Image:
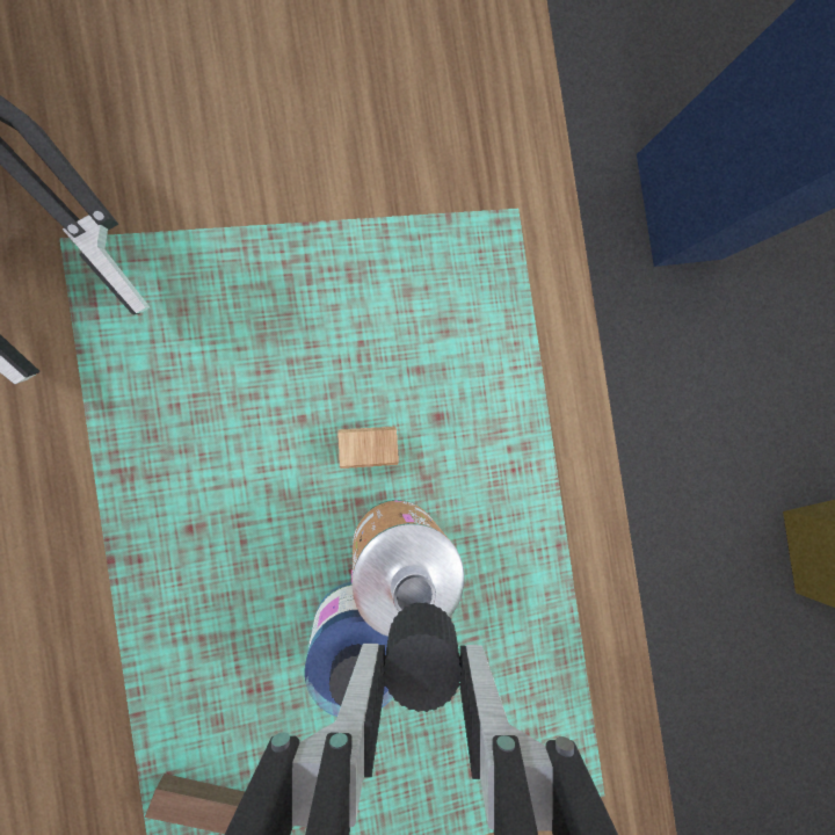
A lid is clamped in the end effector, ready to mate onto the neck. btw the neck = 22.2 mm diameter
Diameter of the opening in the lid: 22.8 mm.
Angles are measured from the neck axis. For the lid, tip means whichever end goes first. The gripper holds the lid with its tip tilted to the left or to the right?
The tip is tilted to the right.
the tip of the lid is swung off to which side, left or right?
right
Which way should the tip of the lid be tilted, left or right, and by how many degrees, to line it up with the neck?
Left, 10 degrees
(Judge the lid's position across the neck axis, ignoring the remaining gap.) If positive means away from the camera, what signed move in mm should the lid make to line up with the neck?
-3.0 mm
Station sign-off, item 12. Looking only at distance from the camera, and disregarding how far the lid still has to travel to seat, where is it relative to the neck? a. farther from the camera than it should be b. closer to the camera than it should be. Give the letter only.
a
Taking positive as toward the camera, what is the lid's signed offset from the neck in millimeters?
-3.0 mm
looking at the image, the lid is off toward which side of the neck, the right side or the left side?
the left side
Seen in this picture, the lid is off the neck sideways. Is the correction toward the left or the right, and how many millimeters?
Toward the right, 2.4 mm
